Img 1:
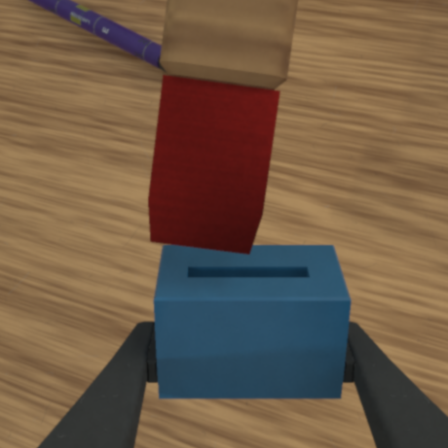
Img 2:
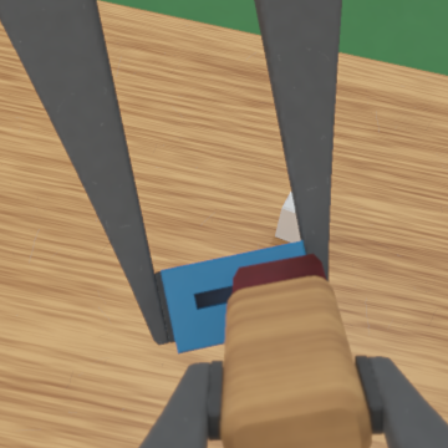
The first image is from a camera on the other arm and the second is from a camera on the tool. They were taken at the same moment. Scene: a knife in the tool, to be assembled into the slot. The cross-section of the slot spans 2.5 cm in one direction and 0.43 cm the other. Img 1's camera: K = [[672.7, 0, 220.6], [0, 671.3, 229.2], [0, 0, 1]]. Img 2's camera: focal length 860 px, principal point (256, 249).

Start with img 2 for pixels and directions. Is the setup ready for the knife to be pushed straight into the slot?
No. Tilt the knife's back end 3.4 deg right and 20.9 deg up in the image, pivoting on its leading end. Move the knife 0.81 cm left and 0.77 cm down in the image. Then guide it straight in.
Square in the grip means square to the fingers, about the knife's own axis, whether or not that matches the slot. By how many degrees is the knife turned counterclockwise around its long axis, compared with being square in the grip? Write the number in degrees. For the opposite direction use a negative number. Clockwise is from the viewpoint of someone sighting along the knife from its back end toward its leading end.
9.1
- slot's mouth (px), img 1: (247, 271)
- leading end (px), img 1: (200, 248)
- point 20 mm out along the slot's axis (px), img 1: (249, 182)
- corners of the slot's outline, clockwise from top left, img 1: (187, 266), (307, 266), (309, 277), (186, 277)
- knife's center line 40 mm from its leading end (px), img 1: (227, 36)
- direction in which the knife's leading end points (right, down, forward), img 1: [-0.13, 0.98, 0.12]
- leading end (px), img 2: (276, 261)
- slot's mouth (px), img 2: (242, 291)
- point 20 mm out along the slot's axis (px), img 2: (247, 291)
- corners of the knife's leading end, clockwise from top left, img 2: (239, 267), (312, 253), (313, 255), (239, 269)
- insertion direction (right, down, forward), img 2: [-0.08, 0.05, 1.00]
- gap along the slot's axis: 0.88 cm
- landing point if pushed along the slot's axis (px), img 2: (272, 262)
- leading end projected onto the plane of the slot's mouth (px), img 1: (200, 286)
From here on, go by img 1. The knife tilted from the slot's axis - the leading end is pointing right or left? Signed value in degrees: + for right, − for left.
-7.5
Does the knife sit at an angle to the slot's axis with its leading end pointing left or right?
left
